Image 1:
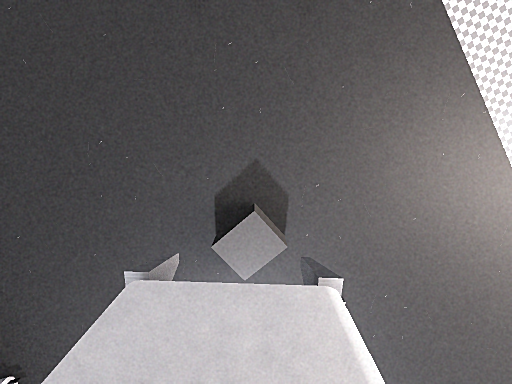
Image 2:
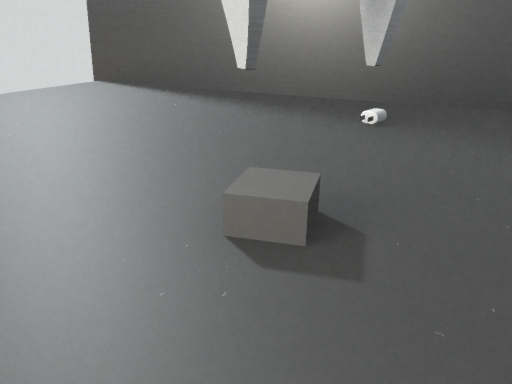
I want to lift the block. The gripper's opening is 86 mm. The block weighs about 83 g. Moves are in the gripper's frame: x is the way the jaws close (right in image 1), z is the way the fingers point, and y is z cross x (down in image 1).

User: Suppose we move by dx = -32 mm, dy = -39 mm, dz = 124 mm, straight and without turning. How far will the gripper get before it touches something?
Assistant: About 113 mm

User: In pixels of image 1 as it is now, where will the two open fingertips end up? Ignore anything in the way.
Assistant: (184, 173) and (257, 175)

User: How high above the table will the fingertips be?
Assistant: -19 mm

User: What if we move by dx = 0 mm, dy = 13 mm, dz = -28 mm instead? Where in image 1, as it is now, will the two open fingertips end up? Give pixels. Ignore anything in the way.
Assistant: (165, 298) and (307, 303)

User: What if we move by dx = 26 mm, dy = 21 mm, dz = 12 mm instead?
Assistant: (218, 275) and (329, 278)

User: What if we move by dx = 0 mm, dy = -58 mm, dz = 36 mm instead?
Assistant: (190, 168) and (298, 172)

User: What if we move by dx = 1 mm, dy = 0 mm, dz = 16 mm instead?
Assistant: (187, 246) and (298, 250)

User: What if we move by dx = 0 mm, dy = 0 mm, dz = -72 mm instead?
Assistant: (123, 344) and (331, 350)

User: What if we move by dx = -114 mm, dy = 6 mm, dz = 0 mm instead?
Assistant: (19, 259) and (140, 263)

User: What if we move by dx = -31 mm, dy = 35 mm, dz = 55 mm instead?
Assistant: (167, 260) and (256, 263)

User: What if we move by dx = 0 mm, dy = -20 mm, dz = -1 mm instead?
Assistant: (177, 230) and (303, 234)
